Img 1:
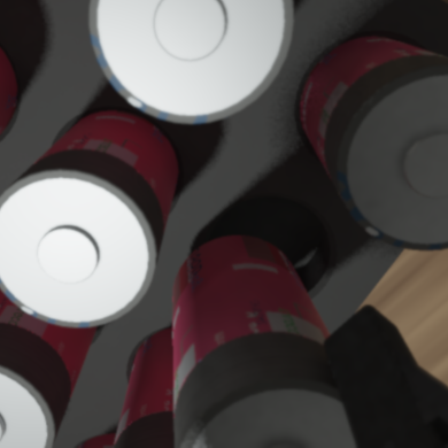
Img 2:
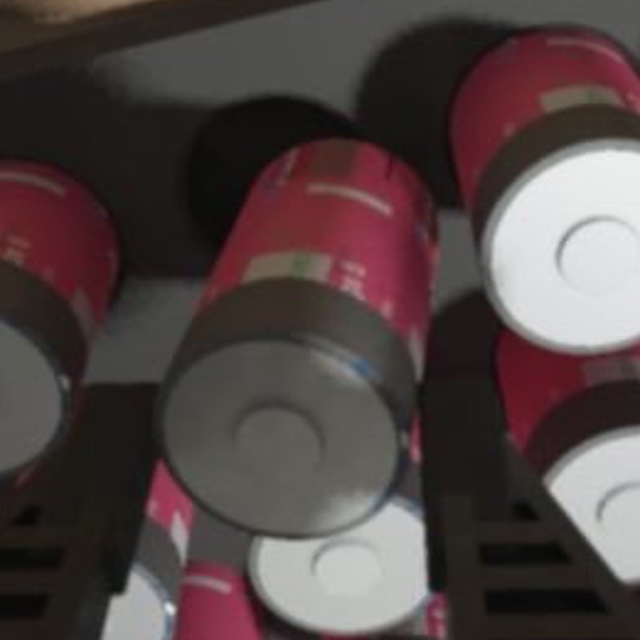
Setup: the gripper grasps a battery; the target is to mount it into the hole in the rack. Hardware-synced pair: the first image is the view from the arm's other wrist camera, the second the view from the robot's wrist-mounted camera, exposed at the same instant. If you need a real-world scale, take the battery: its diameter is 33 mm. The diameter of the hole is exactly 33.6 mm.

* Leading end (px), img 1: (235, 294)
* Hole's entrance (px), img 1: (268, 255)
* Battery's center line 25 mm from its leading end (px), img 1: (249, 346)
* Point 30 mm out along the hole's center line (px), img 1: (279, 318)
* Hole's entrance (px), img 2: (279, 193)
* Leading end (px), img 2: (342, 232)
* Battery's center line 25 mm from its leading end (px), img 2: (320, 304)
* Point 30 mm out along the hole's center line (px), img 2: (273, 274)
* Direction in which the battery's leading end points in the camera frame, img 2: [0.11, -0.57, 0.82]
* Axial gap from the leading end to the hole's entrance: 10 mm
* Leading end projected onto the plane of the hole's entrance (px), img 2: (341, 206)
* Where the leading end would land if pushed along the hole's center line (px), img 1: (235, 274)
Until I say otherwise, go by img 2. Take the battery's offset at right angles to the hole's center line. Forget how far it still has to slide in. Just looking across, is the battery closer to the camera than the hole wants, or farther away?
farther away
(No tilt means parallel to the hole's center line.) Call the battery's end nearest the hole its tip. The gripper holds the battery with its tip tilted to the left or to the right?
The tip is tilted to the right.
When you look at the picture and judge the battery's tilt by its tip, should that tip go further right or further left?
The tip should go further left.
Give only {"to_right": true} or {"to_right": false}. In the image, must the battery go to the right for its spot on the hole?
{"to_right": false}
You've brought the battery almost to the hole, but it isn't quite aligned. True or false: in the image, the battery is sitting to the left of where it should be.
False
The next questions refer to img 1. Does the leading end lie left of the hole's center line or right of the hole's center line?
Left
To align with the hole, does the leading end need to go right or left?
Right
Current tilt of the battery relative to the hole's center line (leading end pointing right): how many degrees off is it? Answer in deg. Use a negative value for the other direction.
-6
